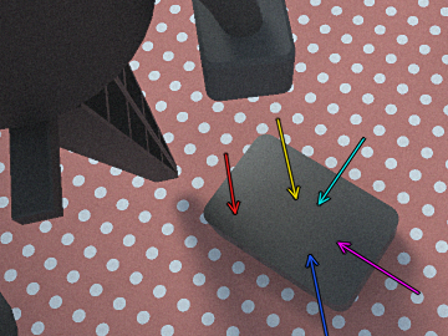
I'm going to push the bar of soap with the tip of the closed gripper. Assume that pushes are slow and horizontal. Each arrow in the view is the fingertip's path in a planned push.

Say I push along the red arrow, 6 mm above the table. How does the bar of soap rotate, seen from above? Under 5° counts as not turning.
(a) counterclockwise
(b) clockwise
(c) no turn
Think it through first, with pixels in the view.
The push goes from (225, 154) to (235, 212).
In the view, it goes mostly down.
The center of mass is at (302, 221). Projected to the push's height, it's at (303, 225).
The push's line passes left of the center of mass.
Pushing down, left of the center of mass, turns it counterclockwise.
Answer: a
